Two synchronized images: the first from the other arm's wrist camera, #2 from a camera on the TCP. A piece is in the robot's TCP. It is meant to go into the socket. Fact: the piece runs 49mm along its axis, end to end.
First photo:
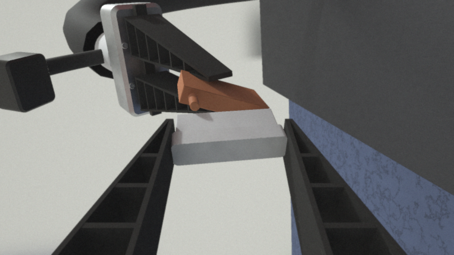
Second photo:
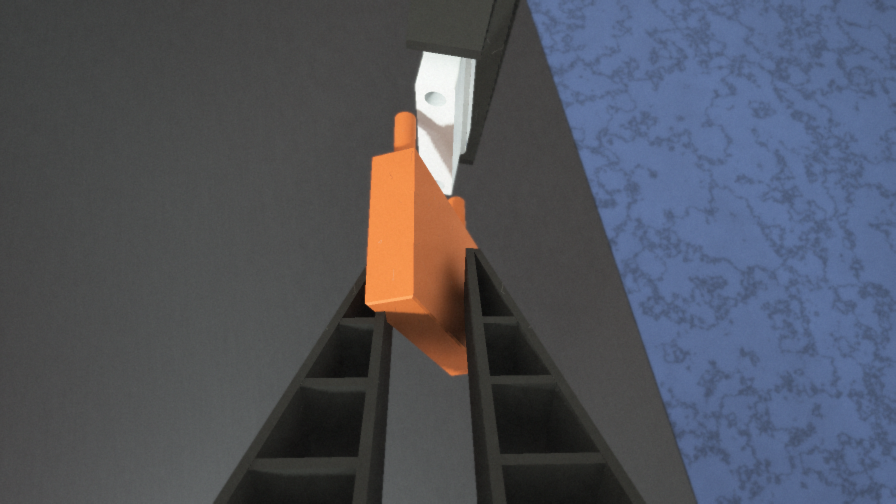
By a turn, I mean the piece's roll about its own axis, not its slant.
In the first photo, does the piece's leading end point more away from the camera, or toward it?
Toward
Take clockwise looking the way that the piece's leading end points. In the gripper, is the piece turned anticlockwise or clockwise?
Anticlockwise
